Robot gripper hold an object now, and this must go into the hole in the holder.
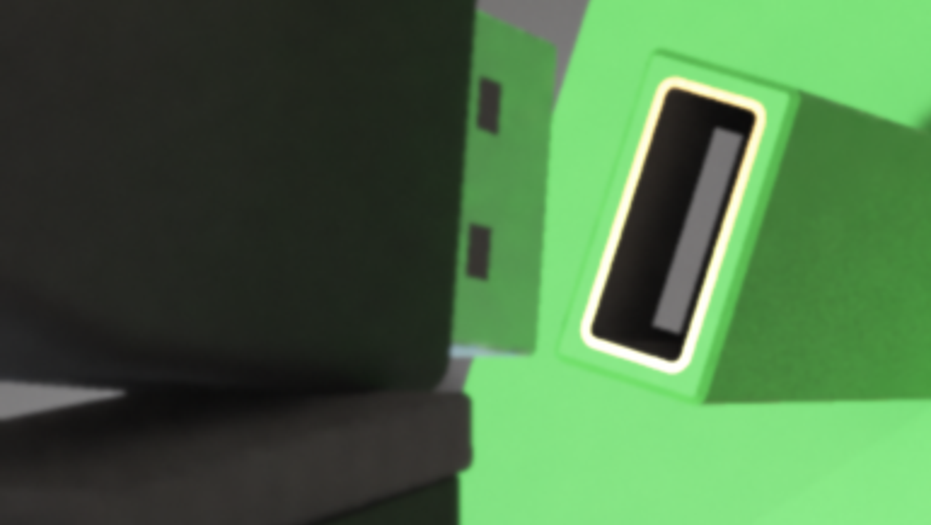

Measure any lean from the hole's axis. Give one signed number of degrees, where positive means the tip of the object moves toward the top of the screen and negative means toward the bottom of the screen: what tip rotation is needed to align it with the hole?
3
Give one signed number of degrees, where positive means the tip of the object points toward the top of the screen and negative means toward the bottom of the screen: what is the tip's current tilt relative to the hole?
-3
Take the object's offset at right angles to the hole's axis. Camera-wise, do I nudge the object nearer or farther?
farther
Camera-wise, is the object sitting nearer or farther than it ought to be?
nearer
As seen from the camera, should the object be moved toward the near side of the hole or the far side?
far
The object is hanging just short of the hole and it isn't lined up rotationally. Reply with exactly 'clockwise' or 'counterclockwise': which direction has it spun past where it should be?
counterclockwise
